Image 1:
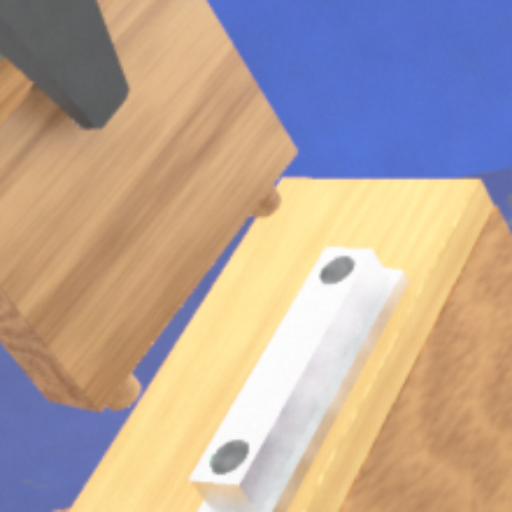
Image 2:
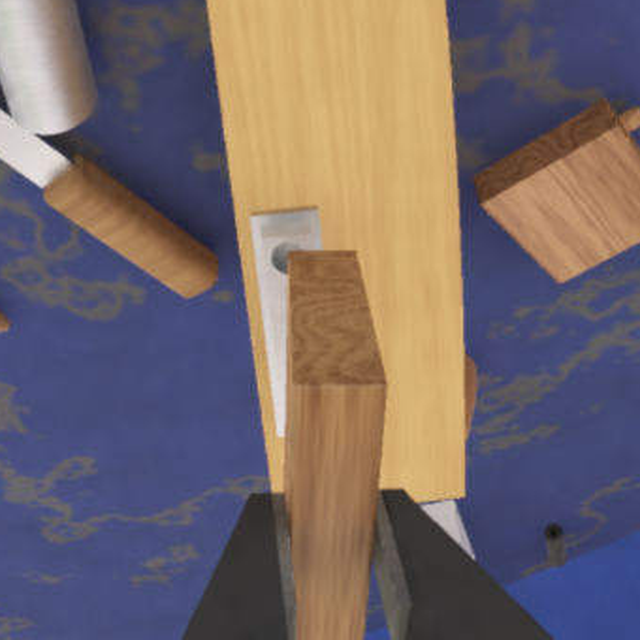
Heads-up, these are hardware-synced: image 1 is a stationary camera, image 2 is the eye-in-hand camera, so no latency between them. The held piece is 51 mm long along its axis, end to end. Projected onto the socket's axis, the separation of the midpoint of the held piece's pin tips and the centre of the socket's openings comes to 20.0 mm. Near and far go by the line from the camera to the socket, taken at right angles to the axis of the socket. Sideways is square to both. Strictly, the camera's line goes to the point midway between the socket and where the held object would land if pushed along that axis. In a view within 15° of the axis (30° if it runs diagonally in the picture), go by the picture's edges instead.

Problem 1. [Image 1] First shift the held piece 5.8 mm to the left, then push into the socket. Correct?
Not yet. That move goes the wrong way. Twist the held piece 7 degrees anticlockwise, as seen from its rear end. Shift the held piece 5.8 mm to the right. Then guide it straight in.
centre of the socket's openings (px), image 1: [285, 358]
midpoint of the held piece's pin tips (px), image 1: [200, 298]
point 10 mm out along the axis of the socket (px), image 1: [258, 317]
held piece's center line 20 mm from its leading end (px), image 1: [138, 210]
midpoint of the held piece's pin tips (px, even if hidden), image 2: [315, 373]
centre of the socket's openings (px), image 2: [298, 346]
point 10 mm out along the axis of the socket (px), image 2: [299, 371]
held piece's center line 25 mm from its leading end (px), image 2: [322, 449]
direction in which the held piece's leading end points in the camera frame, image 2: [0.04, -0.29, 0.96]
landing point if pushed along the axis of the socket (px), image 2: [311, 323]
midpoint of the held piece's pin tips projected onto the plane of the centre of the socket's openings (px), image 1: [255, 381]

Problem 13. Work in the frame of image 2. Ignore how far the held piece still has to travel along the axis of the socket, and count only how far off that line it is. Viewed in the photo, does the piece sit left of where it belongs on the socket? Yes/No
No
